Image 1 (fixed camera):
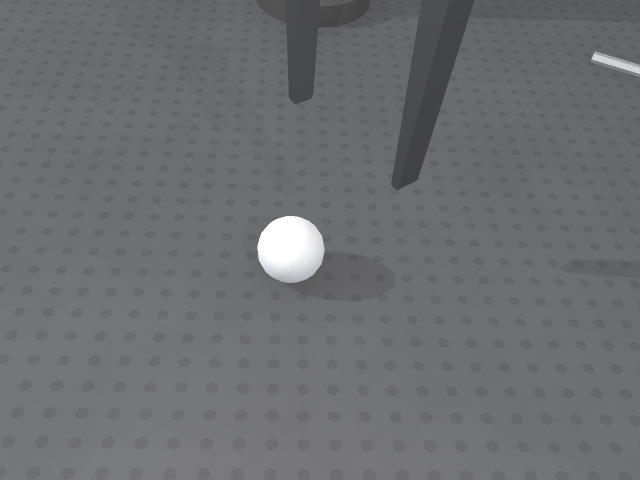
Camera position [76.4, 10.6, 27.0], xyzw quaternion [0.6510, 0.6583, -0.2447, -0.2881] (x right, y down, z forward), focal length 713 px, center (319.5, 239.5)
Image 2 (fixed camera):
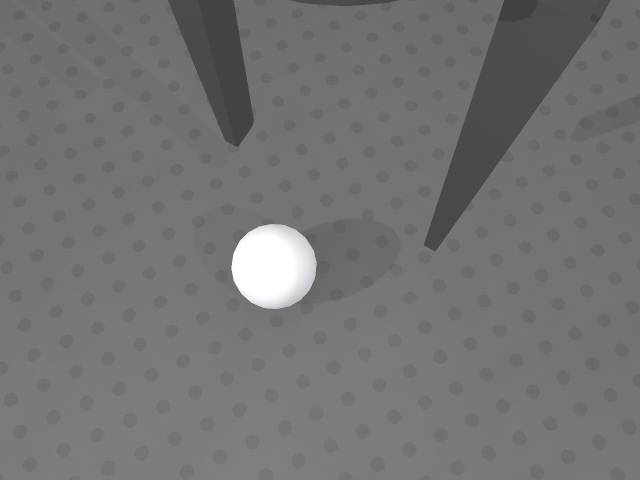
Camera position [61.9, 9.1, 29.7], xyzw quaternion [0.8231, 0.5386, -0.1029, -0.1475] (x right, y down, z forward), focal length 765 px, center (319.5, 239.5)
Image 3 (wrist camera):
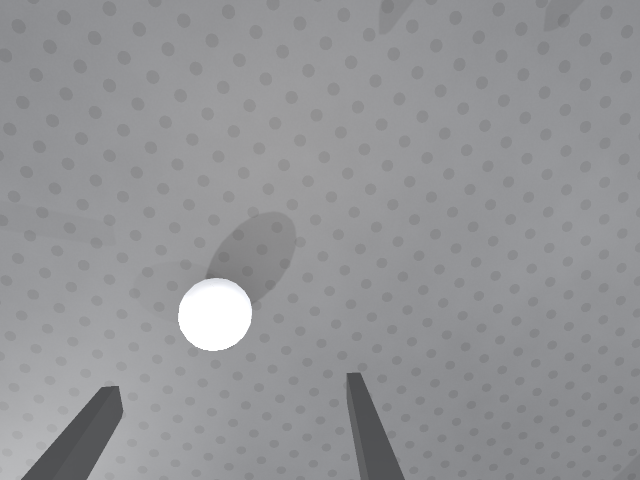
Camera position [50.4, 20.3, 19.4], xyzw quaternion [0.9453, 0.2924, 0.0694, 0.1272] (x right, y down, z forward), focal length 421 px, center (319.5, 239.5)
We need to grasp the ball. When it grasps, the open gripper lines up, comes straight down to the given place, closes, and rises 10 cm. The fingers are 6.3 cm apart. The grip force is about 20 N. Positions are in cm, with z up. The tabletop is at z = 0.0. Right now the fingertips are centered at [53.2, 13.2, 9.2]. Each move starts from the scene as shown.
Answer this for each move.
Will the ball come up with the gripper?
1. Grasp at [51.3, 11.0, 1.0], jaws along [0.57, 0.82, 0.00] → Yes.
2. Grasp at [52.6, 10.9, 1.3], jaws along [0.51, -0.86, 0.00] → Yes.
